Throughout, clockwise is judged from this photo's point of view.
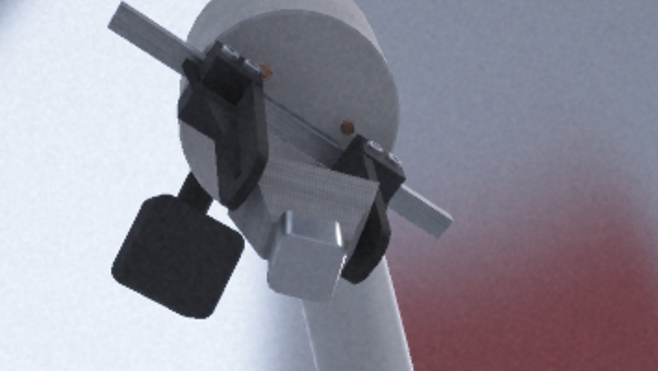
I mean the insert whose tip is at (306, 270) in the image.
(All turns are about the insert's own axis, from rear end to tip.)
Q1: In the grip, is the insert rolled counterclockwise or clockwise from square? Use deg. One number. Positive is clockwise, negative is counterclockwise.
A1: -19

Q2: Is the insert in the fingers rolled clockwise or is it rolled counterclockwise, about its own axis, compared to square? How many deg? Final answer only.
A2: counterclockwise, 19°
